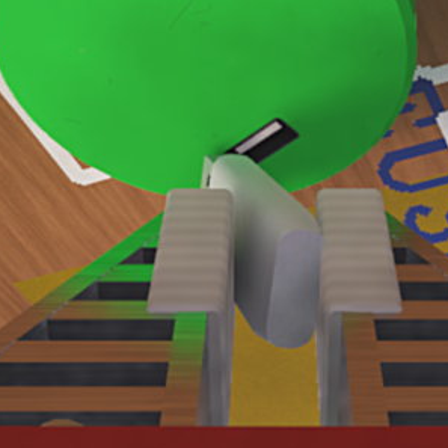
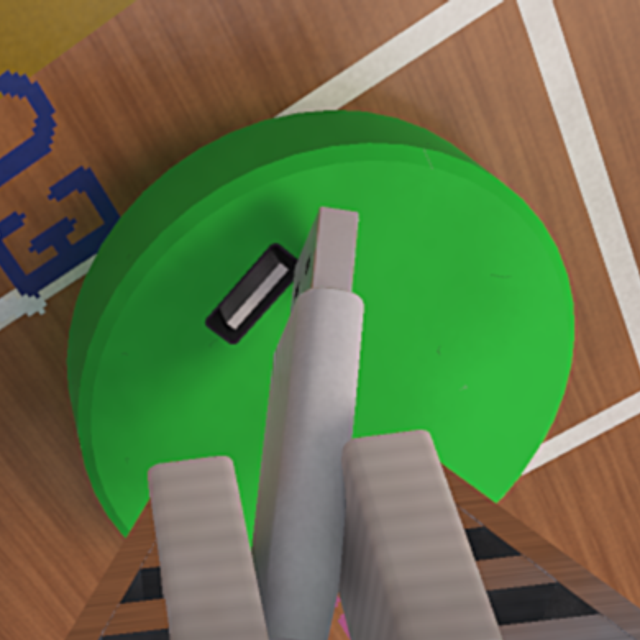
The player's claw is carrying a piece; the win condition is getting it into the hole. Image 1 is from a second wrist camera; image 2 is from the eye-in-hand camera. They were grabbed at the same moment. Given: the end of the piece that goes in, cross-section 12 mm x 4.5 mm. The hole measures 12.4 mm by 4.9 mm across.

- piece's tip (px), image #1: [213, 189]
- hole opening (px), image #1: [261, 144]
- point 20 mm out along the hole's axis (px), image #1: [250, 235]
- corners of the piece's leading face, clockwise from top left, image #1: [204, 153], [231, 156], [221, 225], [195, 223]
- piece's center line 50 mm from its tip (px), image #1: [292, 285]
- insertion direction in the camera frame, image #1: [0.08, -0.67, 0.74]
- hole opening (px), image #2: [253, 295]
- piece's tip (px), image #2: [325, 240]
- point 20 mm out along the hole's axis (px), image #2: [295, 366]
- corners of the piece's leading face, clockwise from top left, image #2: [319, 204], [359, 210], [331, 273], [294, 267]
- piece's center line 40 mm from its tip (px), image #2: [293, 555]
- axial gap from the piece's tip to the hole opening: 0.004 m
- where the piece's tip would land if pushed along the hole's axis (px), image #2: [316, 228]
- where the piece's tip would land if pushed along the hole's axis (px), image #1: [216, 172]

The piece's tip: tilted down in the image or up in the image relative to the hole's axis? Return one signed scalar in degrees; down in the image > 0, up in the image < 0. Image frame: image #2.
-34

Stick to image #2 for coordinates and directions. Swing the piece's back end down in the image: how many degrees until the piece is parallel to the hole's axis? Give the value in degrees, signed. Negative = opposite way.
-34

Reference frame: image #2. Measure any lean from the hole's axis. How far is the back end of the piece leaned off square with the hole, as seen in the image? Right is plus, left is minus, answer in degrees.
-13°

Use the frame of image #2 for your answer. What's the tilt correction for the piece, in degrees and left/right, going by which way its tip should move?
13° left

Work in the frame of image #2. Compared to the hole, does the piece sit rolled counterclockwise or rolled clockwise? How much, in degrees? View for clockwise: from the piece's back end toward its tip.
counterclockwise, 35°

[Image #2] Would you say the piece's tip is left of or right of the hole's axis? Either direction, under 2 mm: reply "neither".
right

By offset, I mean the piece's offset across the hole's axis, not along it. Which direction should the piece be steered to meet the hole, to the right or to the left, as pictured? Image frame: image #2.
It should be steered to the left.

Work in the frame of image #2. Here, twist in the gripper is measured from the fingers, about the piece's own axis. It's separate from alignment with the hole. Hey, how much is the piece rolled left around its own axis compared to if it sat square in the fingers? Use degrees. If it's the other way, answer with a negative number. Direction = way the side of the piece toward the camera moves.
-8

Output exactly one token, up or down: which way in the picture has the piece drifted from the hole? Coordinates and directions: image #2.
up

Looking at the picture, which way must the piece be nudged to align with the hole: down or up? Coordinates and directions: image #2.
Down

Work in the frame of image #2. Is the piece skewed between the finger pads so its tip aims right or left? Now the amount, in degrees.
right, 15°

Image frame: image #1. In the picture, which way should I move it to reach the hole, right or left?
right

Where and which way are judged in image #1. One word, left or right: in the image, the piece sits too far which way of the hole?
left
